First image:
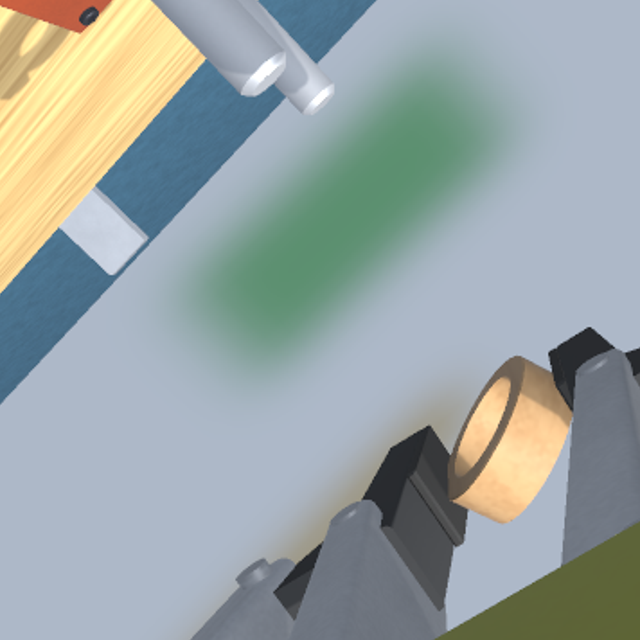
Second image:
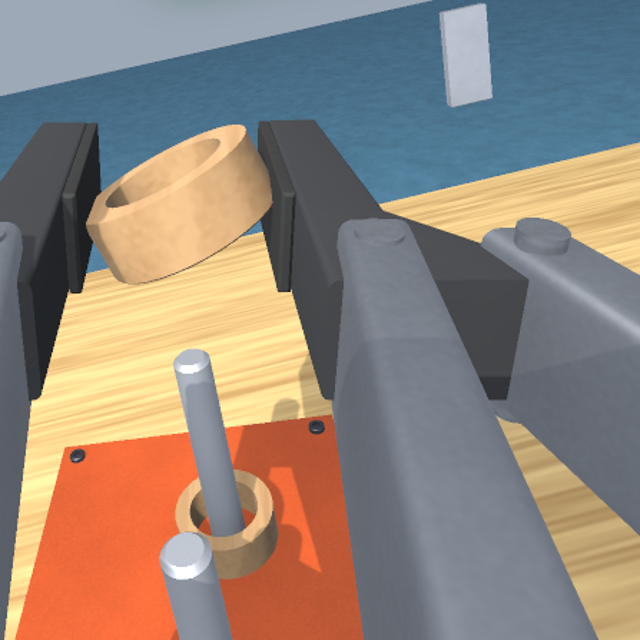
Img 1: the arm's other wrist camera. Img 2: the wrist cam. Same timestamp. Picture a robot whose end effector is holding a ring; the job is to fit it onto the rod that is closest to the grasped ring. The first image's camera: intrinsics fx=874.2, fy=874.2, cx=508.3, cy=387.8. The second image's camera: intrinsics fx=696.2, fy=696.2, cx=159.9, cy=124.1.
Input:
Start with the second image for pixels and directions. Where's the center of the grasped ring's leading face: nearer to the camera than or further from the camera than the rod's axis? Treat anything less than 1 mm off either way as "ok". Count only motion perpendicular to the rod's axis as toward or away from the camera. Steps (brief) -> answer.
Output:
The second image: leading end at (195, 229), rod at (184, 549)
The first image: leading end at (481, 426), rod at (269, 79)
Let g be the gap along the axis, d the offset away from the second image's camera, and s the offset to the right in the second image
s ≈ 12.2 mm
In the second image it looks 35.7 mm out along the axis: 0.68 g + 0.73 d - 0.05 s = 35.7
In the first image it looks 57.4 mm out along the axis: 0.98 g + 0.19 d + 0.05 s = 57.4
Solving: g = 59.0 mm, d = -5.2 mm
Answer: nearer
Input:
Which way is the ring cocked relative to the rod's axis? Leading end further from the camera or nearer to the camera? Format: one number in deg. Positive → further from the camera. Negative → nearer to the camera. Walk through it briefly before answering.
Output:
If it were straight, the ring would be seen about 65° from end-on
It's seen about 72° from end-on
Its tail end leans 72 - 65 = 7° further from the camera, so its leading end points nearer to the camera
Answer: -7
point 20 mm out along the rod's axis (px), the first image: (367, 184)
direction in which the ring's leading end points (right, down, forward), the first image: [-0.86, -0.44, -0.25]
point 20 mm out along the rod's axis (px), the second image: (160, 452)
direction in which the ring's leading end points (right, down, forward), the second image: [0.48, 0.86, 0.15]
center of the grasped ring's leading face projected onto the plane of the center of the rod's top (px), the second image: (262, 557)
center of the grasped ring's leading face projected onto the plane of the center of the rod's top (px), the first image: (202, 141)
